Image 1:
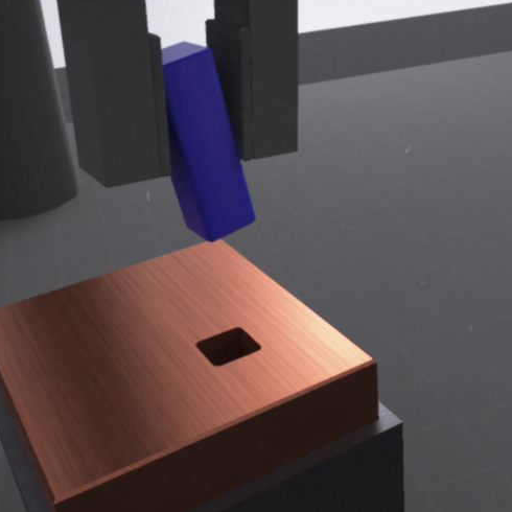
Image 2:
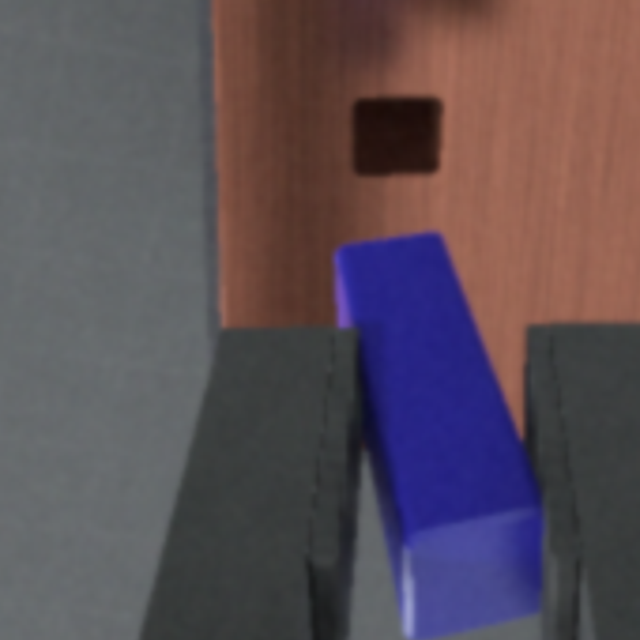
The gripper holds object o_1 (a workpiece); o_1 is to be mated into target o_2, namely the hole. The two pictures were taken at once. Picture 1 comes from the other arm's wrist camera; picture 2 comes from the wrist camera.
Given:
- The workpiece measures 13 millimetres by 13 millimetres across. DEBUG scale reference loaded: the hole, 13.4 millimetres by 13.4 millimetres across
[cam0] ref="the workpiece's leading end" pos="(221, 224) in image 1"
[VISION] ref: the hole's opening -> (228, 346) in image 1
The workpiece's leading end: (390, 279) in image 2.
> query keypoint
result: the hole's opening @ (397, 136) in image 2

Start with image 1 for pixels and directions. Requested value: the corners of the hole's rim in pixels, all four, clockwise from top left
(193, 343), (239, 325), (263, 348), (215, 368)
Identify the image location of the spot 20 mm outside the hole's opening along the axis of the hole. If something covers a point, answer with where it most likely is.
(217, 277)
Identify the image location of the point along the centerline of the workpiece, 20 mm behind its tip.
(198, 145)
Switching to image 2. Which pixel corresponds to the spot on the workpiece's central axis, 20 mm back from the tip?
(427, 404)
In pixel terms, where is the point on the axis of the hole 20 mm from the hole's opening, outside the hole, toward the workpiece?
(407, 216)
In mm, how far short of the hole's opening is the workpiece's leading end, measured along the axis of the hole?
33.2 mm
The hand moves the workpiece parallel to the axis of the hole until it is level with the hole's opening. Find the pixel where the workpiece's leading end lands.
(377, 135)
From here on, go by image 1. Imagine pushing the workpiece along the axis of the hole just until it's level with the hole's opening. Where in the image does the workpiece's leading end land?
(238, 342)
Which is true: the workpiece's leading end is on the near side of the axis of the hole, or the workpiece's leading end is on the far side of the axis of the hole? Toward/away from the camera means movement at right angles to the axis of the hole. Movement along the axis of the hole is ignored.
far side
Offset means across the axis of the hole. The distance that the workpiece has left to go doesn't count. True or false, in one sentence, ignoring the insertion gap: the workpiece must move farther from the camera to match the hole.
False, it must not move farther from the camera.
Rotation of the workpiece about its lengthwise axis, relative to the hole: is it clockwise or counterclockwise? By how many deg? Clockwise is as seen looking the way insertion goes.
3° counterclockwise
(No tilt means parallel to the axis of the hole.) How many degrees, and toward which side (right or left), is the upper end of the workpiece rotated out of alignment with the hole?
7° to the left
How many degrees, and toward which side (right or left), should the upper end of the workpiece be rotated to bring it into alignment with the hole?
7° to the right
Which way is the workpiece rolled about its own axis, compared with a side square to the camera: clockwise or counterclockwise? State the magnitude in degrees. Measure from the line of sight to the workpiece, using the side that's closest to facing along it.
22° counterclockwise
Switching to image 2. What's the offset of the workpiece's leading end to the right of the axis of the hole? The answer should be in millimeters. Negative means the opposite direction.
-2.9
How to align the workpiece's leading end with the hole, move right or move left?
right
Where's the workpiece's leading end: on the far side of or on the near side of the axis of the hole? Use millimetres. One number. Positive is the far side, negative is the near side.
-0.6
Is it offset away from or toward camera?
Toward
